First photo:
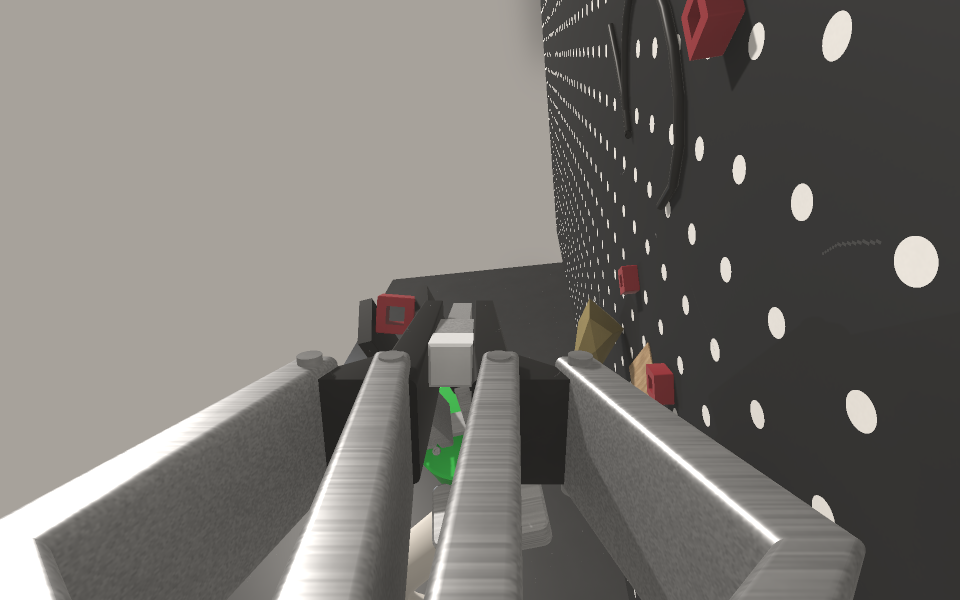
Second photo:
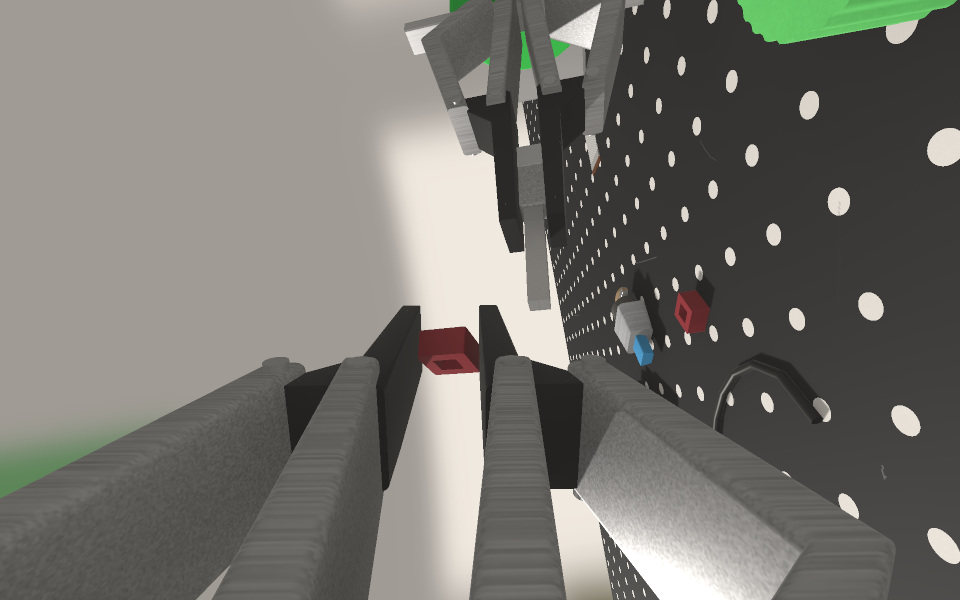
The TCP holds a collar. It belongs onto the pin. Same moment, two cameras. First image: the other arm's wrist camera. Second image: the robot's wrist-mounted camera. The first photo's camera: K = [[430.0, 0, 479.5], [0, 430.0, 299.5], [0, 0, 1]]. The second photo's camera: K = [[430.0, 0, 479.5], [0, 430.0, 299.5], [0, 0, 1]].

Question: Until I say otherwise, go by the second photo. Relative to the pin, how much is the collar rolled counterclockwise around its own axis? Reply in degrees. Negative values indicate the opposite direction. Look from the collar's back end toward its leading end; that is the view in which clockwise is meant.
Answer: 5
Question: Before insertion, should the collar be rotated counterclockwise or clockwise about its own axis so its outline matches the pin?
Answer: clockwise
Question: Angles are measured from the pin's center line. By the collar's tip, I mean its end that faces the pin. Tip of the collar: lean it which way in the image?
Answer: Left
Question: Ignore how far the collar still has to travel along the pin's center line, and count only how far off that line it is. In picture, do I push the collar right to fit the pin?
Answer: Yes
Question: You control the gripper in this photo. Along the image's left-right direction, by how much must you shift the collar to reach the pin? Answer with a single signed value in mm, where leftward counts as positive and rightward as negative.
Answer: -27.8 mm
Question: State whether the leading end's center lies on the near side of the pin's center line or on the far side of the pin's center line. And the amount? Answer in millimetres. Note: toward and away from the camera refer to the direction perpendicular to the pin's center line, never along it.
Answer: far side, 1.9 mm
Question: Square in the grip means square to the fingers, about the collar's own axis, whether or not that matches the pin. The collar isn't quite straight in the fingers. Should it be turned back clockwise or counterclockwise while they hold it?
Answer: It should be turned back clockwise, 19 degrees.
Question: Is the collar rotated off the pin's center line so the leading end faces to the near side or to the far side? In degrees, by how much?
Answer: far side, 1°
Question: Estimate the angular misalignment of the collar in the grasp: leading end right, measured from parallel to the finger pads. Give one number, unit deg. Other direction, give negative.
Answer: 4
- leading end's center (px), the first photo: (395, 315)
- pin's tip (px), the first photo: (462, 311)
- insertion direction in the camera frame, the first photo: [0.00, 0.15, -0.99]
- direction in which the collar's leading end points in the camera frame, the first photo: [0.03, 0.12, -0.99]
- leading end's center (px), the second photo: (451, 338)
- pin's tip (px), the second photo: (539, 305)
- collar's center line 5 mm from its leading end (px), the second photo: (449, 353)
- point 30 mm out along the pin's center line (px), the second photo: (544, 398)
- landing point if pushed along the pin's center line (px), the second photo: (452, 308)
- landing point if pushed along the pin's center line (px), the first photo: (389, 320)
